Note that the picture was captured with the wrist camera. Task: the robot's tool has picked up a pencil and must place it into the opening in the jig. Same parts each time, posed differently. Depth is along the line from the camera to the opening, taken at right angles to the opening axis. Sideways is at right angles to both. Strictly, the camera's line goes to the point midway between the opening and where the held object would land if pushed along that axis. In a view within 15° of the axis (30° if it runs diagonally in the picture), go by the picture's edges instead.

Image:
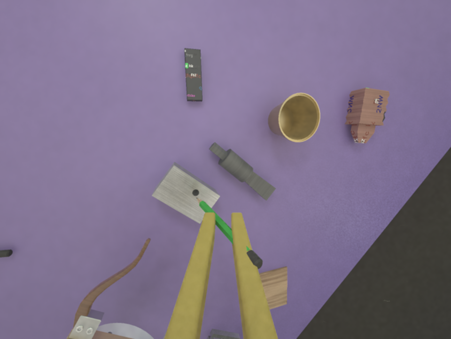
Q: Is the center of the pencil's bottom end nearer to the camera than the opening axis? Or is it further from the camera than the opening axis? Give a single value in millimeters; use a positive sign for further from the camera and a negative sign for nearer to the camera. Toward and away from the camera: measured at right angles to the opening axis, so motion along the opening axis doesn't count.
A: 3
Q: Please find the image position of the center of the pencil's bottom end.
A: [196, 197]
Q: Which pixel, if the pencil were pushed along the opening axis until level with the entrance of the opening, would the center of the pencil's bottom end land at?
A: [195, 195]

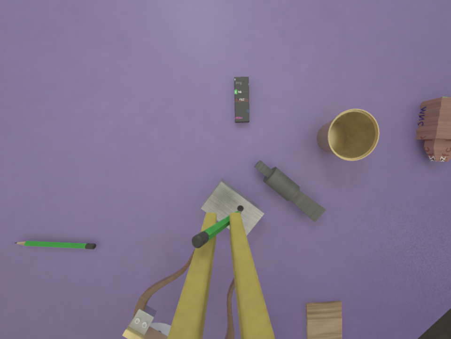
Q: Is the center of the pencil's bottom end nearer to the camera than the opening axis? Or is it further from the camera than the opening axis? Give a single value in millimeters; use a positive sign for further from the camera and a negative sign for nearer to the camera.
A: 0
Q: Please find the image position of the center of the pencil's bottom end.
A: [241, 211]
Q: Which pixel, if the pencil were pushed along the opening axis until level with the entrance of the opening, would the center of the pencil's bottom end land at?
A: [240, 208]

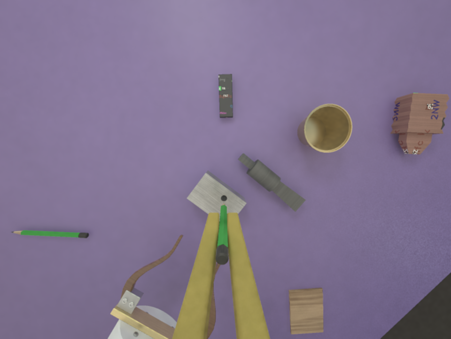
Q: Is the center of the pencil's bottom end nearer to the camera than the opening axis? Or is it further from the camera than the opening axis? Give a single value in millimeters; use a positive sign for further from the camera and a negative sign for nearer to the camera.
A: 0
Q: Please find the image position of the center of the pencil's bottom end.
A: [223, 203]
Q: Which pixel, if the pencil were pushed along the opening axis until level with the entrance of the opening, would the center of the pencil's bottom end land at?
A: [223, 198]

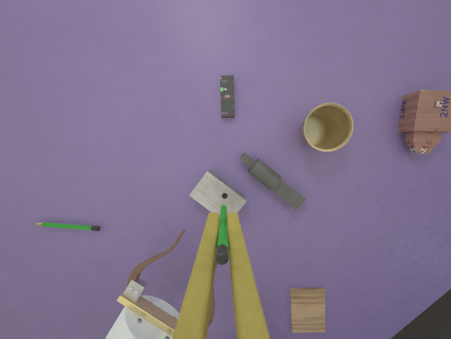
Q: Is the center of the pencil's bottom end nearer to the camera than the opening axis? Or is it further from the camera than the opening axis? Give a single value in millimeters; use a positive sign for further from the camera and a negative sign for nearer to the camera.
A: 1
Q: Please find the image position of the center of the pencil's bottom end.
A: [223, 203]
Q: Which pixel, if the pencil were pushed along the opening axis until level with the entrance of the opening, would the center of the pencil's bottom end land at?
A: [225, 196]

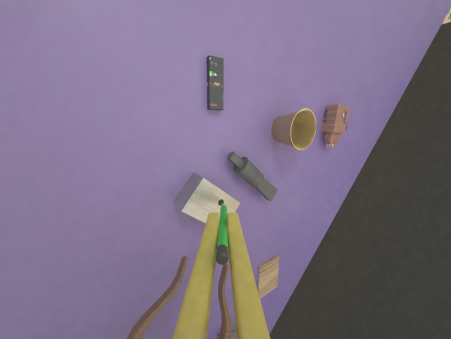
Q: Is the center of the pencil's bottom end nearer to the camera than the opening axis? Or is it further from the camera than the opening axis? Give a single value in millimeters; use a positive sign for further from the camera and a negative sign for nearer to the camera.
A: 1
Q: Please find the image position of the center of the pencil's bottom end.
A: [223, 203]
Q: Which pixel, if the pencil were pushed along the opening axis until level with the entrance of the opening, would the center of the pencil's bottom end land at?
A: [222, 202]

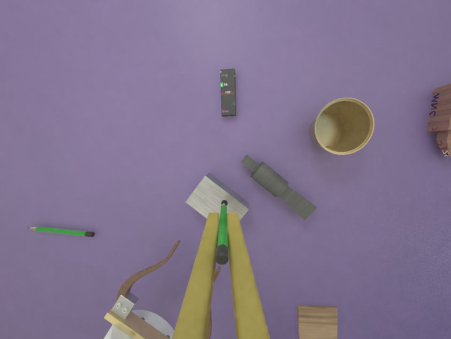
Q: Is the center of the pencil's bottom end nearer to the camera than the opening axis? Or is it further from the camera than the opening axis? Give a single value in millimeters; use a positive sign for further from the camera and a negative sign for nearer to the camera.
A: -1
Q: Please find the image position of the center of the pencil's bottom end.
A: [223, 203]
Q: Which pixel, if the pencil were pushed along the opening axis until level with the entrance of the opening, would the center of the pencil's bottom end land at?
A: [224, 202]

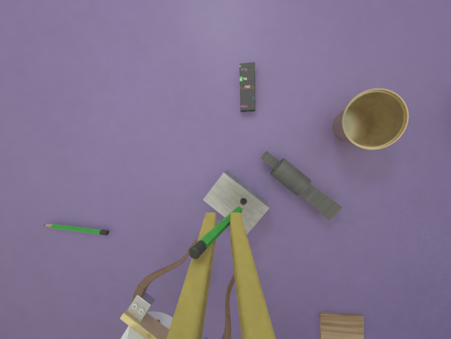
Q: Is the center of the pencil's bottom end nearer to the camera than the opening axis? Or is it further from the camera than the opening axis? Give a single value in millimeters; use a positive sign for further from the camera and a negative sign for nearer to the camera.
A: 4
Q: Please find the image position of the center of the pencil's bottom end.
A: [243, 205]
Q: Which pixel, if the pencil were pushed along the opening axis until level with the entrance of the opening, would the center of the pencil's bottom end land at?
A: [243, 205]

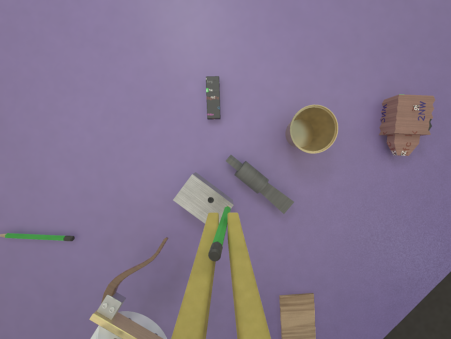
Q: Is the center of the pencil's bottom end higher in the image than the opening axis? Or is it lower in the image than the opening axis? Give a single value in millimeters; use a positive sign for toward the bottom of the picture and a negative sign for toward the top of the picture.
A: 1
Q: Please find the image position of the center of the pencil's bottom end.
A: [228, 205]
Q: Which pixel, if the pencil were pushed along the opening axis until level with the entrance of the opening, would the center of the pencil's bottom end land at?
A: [228, 201]
